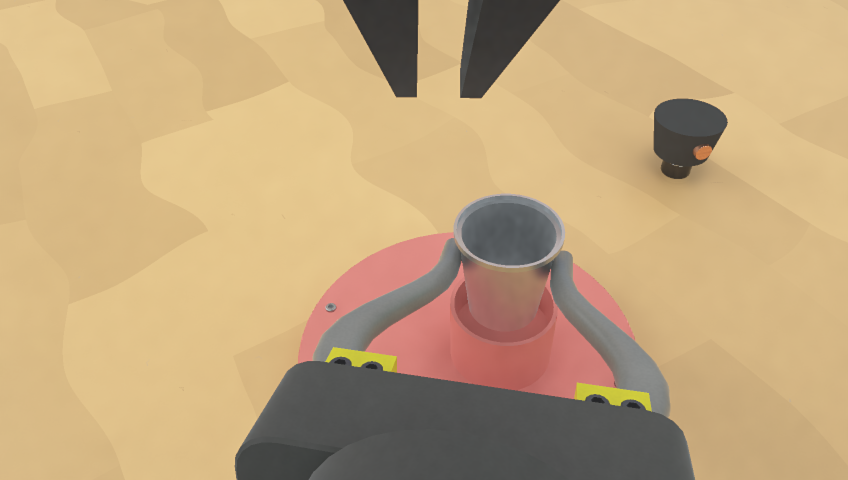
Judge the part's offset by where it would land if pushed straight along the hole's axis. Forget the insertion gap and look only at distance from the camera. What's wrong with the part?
Too close to the camera.
